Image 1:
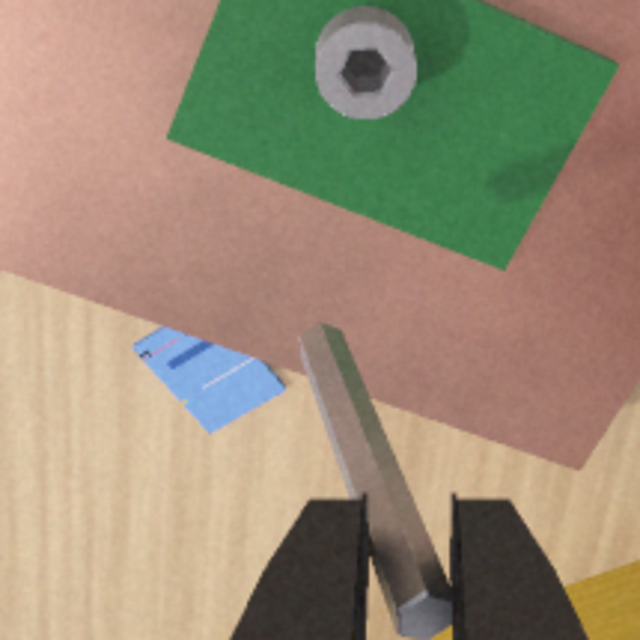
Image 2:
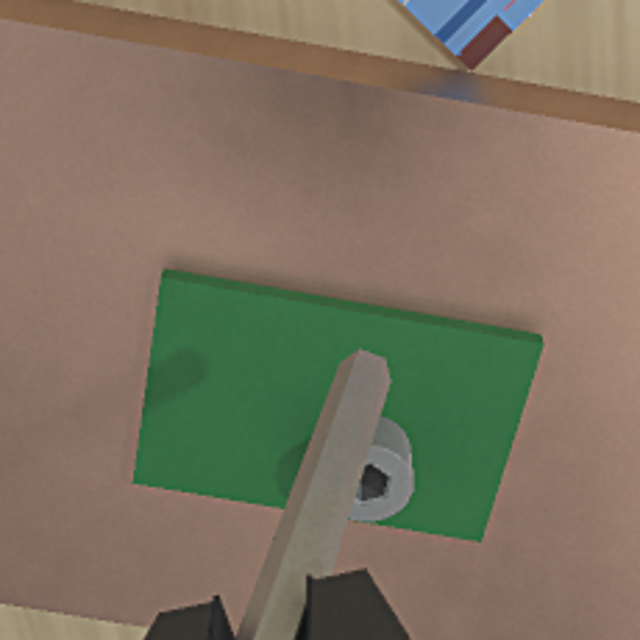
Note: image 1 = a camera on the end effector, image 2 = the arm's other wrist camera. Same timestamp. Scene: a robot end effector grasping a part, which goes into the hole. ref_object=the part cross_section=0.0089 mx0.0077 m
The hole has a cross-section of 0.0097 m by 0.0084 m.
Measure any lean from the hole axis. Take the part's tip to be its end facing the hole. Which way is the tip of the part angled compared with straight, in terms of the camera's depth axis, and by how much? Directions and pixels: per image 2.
Toward the camera, 3°
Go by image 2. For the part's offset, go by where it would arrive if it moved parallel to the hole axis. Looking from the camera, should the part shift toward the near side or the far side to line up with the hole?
Far side
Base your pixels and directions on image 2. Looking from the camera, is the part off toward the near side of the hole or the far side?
Near side
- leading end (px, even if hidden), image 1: (320,341)
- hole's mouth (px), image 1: (366,72)
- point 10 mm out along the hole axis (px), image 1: (367,89)
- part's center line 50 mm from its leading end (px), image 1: (389,521)
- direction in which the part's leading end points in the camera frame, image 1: [-0.27, -0.41, 0.87]
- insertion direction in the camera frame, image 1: [-0.06, -0.43, 0.90]
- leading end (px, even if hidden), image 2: (366,369)
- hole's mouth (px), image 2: (366,485)
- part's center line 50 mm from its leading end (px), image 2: (292,583)
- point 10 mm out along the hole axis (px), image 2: (366,516)
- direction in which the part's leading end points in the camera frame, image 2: [0.26, -0.50, 0.83]
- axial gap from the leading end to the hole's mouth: 26.8 mm
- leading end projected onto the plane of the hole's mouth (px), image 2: (364,295)
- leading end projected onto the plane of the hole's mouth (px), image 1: (322,271)
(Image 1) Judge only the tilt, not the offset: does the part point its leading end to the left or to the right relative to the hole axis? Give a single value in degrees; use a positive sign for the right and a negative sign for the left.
-12
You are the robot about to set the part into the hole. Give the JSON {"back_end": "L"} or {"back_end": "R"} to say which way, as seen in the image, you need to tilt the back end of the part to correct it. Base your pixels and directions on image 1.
{"back_end": "L"}
